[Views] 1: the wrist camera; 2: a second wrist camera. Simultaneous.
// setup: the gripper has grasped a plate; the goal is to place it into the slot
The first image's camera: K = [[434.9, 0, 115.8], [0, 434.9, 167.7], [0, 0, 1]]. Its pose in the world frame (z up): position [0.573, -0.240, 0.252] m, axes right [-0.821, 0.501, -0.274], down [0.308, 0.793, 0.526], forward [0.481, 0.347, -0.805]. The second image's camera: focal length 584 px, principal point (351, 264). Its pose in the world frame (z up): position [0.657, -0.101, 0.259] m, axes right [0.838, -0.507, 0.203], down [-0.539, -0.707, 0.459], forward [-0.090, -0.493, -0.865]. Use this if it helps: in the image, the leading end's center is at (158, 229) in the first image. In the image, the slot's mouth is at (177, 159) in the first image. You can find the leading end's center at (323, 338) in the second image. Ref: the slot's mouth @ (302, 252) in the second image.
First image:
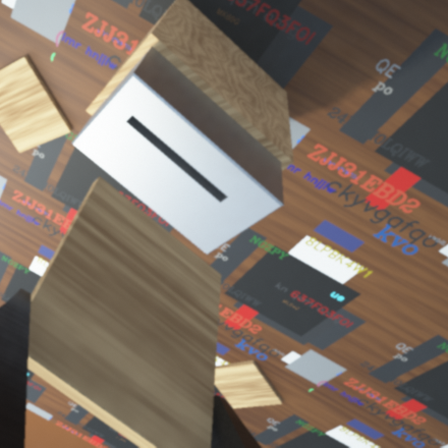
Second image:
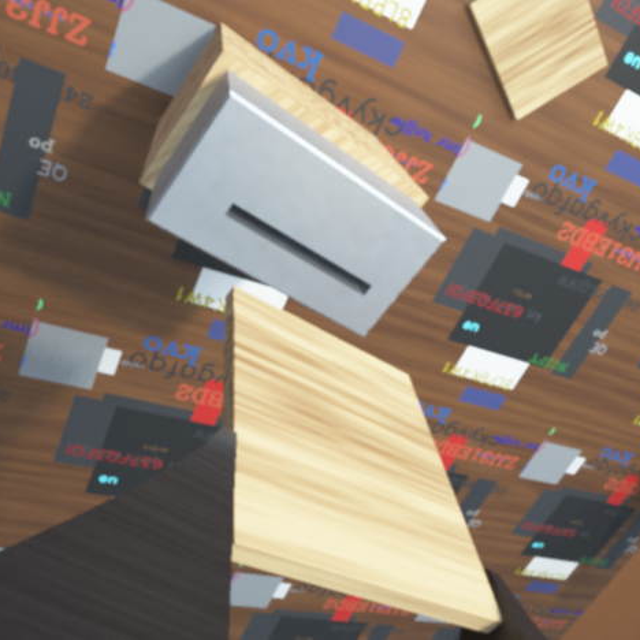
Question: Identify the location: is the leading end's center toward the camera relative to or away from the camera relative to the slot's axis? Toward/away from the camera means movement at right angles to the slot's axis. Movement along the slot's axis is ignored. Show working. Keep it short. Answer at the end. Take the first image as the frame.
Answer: The first image: leading end at (158, 229), slot at (177, 159)
The second image: leading end at (323, 338), slot at (302, 252)
Let g be the gap along the axis, d the offset away from the first image's camera, and s the offset to the right in the first image
s ≈ 0.8 mm
In the first image it looks 21.6 mm out along the axis: 0.53 g + 0.85 d = 21.6
In the second image it looks 19.7 mm out along the axis: 0.46 g - 0.82 d - 0.34 s = 19.7
Solving: g = 42.0 mm, d = -0.8 mm
So: toward
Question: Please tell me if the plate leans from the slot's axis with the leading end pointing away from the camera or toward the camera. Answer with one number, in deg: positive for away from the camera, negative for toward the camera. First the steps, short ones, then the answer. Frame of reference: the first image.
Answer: If it were straight, the plate would be seen about 42° from end-on
It's seen about 39° from end-on
Its rear end leans 42 - 39 = 3° toward the camera, so its leading end points away from the camera
So: 3
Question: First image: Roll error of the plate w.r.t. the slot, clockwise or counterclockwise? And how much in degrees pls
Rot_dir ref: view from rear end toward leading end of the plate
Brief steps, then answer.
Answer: Across its leading end, its midline runs from (96, 179) to (217, 277)
Matched to the slot, that would run from (96, 179) to (216, 277)
So it's rolled about 0°
So: 0°
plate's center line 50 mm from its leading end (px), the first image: (118, 379)
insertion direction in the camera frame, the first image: [0.27, -0.53, 0.81]
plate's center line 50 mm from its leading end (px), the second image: (366, 539)
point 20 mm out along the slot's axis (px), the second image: (313, 287)
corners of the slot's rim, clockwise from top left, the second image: (232, 202), (372, 285), (364, 295), (224, 214)
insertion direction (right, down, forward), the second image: [-0.20, -0.46, 0.87]
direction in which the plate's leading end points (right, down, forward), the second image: [-0.17, -0.50, 0.85]
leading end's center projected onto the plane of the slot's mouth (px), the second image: (299, 255)
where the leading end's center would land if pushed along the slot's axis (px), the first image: (180, 158)
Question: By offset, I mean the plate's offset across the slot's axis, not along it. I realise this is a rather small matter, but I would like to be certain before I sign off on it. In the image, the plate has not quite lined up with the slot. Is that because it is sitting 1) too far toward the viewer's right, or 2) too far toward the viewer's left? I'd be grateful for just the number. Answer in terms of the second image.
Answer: 2
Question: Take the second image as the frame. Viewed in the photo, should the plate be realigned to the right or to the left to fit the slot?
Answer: Right
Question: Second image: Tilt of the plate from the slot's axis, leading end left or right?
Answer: right
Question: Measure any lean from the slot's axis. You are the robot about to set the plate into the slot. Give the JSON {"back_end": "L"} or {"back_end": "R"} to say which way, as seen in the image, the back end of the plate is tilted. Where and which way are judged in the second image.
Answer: {"back_end": "L"}
